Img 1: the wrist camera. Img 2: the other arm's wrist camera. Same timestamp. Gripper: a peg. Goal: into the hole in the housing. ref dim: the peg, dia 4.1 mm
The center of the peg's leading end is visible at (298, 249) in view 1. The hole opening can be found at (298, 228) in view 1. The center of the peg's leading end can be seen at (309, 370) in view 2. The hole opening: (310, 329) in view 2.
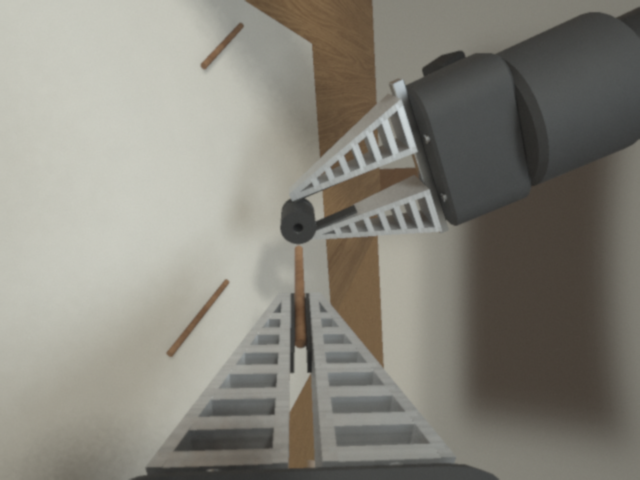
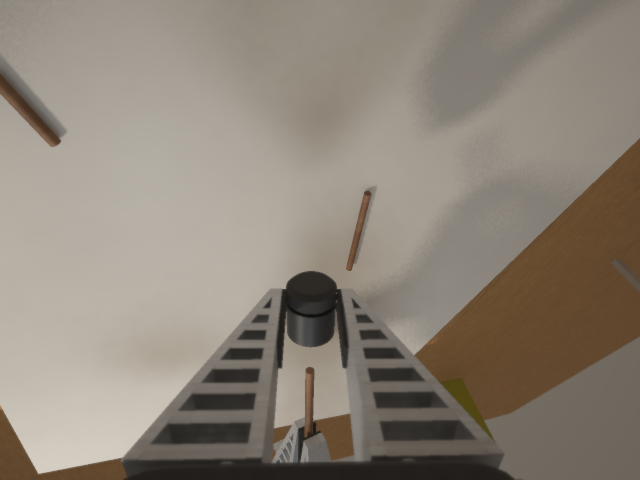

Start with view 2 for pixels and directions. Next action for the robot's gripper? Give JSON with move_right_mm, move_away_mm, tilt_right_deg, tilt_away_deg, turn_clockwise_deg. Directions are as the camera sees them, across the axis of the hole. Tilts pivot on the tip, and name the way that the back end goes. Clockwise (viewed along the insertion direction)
{"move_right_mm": 0.0, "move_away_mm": 0.0, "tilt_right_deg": 0, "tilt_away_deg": 0, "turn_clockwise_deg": 0}
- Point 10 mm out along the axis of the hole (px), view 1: (298, 236)
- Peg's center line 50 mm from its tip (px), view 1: (300, 313)
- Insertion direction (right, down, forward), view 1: [-0.06, -0.46, 0.89]
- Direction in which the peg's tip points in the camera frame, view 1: [-0.06, -0.46, 0.89]
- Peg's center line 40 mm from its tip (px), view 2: (308, 427)
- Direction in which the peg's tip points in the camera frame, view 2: [0.03, -0.88, -0.48]
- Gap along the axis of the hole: 23.7 mm
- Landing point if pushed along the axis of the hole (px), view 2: (310, 329)
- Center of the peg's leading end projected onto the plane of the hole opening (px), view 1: (298, 228)
